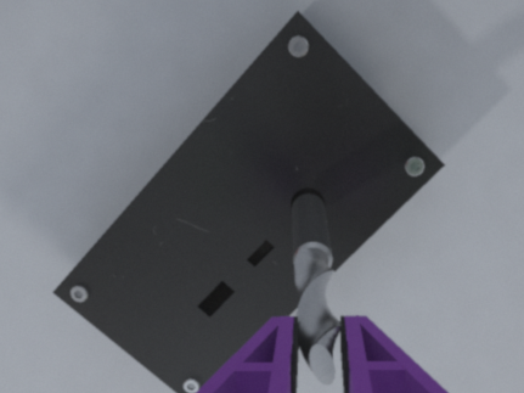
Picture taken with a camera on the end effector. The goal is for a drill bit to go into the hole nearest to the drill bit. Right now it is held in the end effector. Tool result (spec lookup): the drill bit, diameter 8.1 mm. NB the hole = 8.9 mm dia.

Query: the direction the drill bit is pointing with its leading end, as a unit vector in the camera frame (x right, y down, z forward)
[-0.02, -0.49, 0.87]
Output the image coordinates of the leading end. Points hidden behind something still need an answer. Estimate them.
(308,208)
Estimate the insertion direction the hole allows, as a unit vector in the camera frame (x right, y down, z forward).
[0.02, -0.36, 0.93]
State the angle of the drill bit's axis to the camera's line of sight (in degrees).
21
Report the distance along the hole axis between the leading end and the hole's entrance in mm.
Unclear when looking along the axis: roughly 0 to 14 mm. A look from the side would settle it.
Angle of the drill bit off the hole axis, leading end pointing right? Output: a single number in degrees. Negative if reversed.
-3
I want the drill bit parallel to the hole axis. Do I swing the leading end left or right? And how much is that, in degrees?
3° right
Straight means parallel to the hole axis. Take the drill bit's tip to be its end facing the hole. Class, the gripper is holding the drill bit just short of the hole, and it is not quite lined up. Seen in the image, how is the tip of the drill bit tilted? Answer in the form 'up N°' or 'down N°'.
up 9°
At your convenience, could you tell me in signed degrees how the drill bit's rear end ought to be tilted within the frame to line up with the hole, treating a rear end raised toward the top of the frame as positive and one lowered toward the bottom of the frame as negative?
+9°
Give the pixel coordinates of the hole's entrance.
(307,205)
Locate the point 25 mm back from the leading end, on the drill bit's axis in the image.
(312,250)
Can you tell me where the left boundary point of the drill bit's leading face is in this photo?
(295,208)
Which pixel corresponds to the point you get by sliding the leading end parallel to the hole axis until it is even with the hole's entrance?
(308,204)
